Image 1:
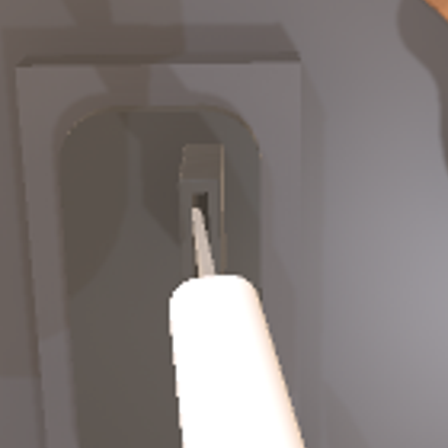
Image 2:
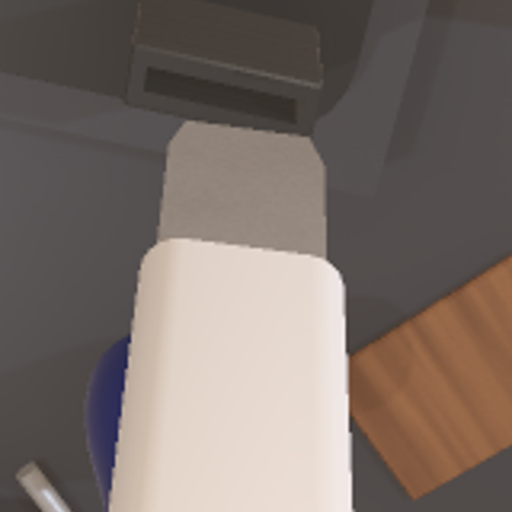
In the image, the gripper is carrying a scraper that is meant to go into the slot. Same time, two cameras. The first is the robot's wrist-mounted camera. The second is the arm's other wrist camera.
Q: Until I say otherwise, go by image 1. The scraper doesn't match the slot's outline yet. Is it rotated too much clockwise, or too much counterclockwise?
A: It's rotated too much counterclockwise.

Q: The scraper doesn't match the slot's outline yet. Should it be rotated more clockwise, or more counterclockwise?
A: It should be rotated more clockwise.

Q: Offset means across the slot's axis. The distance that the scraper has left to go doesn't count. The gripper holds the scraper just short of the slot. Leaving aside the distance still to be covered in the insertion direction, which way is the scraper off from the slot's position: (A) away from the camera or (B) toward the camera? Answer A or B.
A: B

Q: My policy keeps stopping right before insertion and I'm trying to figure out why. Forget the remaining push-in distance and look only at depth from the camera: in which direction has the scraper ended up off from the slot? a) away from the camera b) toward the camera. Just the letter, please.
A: b

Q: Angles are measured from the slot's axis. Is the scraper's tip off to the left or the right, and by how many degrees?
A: The left, 6°

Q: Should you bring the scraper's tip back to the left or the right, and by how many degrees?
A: The right, 6°
